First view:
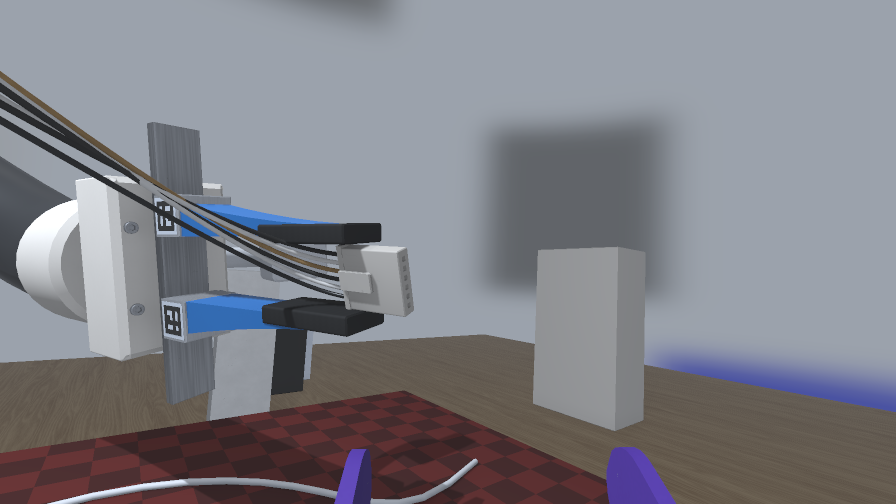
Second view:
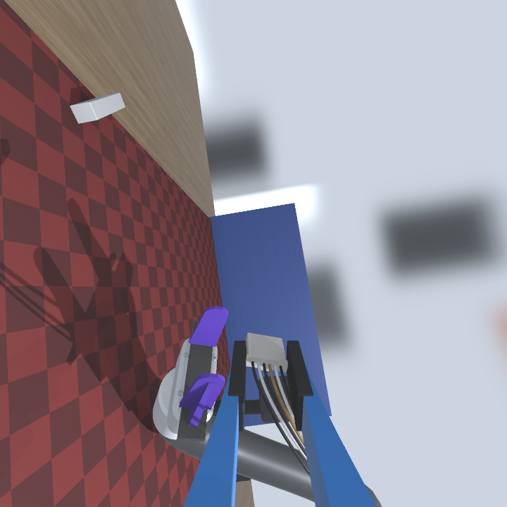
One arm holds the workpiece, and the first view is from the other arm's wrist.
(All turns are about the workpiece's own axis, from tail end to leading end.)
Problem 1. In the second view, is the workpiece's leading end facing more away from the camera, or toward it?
Away
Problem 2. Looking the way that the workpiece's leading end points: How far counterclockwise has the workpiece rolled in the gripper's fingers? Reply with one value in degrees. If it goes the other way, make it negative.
-12
